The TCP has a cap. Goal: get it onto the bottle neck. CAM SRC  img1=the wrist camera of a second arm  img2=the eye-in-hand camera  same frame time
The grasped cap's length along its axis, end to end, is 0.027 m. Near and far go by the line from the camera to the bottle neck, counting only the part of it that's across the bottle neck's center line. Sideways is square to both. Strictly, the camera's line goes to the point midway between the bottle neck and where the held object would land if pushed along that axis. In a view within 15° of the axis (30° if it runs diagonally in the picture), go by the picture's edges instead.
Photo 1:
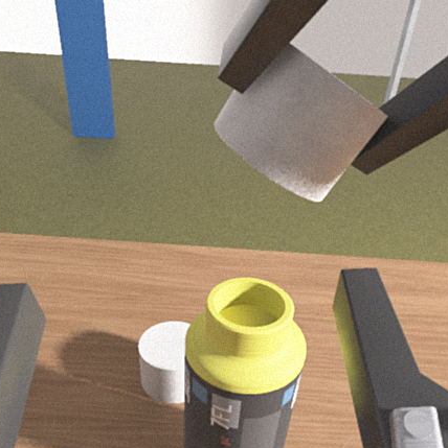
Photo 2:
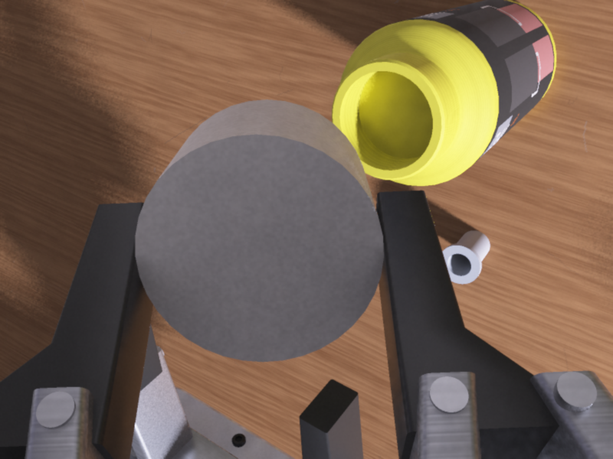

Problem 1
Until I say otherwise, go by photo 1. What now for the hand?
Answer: Tilt the cap's tail end 28 deg left and 10 deg to the near side, pivoting on its leading end. Move the cap 2.3 mm to the far side. Then push it straight on.
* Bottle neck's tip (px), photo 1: [249, 302]
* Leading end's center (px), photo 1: [269, 161]
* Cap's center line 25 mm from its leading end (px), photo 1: [325, 79]
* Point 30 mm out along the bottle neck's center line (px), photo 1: [258, 230]
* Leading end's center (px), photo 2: [269, 197]
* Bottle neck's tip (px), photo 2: [384, 122]
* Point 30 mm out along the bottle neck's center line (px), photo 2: [329, 152]
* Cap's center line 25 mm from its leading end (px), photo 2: [260, 251]
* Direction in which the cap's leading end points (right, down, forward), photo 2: [0.00, -0.37, 0.93]
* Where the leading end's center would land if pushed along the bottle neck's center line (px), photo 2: [384, 131]
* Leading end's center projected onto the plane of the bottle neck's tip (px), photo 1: [251, 307]

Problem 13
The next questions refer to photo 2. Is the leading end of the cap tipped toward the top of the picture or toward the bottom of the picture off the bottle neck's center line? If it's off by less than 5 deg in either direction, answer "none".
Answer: Up

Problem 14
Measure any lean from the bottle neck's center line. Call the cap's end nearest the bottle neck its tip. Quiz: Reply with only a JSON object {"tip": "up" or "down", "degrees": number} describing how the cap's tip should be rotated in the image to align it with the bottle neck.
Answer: {"tip": "down", "degrees": 14}
